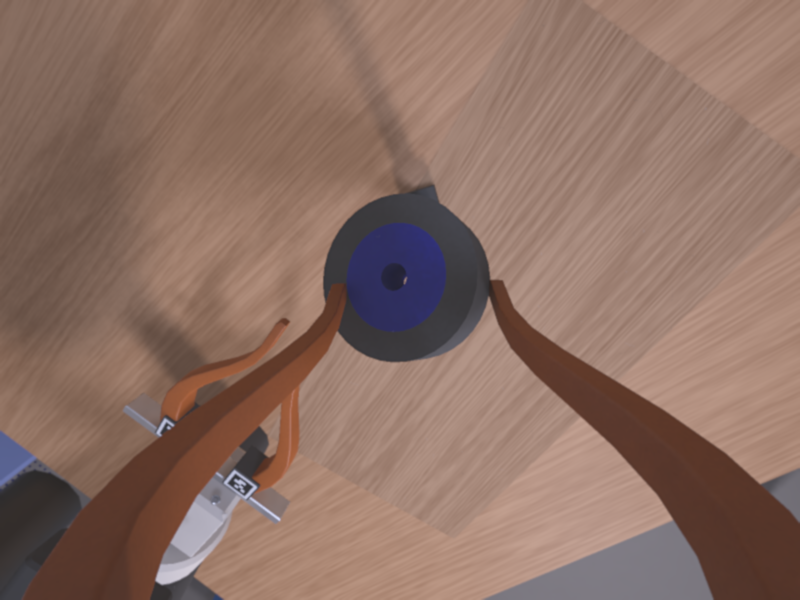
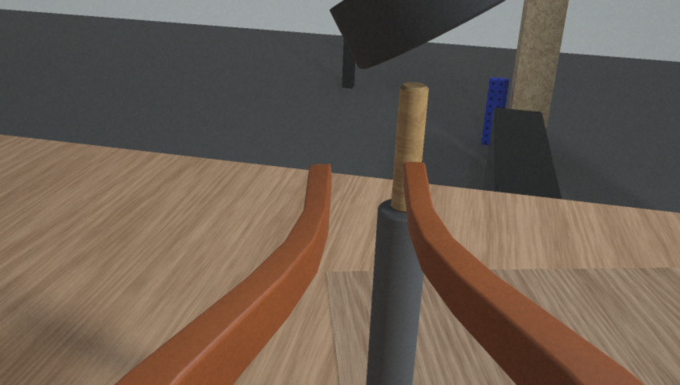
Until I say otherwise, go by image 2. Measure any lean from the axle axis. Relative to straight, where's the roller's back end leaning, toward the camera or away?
It's leaning away from the camera.
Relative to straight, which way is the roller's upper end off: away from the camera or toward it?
Its upper end is off away from the camera.
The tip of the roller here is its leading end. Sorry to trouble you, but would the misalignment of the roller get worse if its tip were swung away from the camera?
No
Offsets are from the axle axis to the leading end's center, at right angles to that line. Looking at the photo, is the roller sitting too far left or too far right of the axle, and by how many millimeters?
Too far right, 6.8 mm
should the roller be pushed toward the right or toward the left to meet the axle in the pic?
toward the left
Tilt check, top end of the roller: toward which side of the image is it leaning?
Left
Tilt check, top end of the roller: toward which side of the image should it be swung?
Right
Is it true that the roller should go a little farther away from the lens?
No
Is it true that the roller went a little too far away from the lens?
Yes
